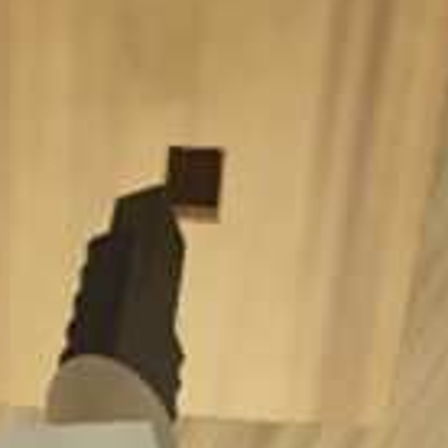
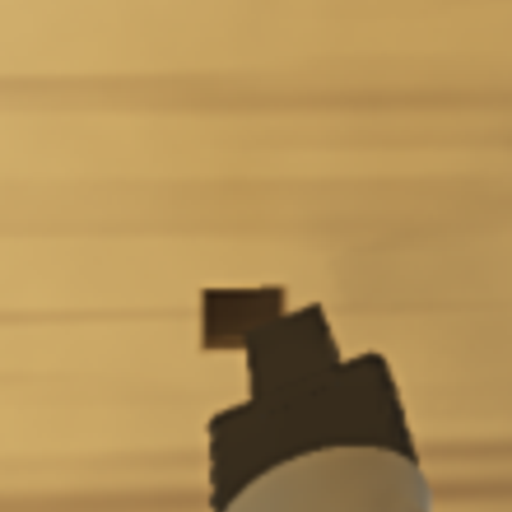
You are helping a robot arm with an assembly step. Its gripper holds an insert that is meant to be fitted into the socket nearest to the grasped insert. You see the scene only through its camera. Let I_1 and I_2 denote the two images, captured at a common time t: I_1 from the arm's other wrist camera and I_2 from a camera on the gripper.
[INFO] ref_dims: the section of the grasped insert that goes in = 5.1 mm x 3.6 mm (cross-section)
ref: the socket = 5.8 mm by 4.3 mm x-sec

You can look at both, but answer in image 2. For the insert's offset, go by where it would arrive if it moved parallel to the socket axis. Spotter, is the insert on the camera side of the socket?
Yes

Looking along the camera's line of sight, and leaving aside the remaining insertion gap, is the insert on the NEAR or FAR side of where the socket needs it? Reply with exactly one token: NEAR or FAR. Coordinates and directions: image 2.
NEAR

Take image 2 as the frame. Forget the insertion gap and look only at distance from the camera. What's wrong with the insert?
Too close to the camera.

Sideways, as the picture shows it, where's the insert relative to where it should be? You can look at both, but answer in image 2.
Too far right

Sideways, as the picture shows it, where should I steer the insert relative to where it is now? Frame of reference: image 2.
Further left

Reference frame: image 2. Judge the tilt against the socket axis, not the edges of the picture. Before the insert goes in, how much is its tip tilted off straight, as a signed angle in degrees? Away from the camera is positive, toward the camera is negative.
+3°

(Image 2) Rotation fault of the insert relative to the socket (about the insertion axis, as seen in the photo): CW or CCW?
CCW

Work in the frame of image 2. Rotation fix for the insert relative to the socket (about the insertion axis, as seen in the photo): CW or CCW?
CW

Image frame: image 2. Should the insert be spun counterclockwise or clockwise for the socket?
Clockwise

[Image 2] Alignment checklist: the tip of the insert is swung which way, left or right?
right
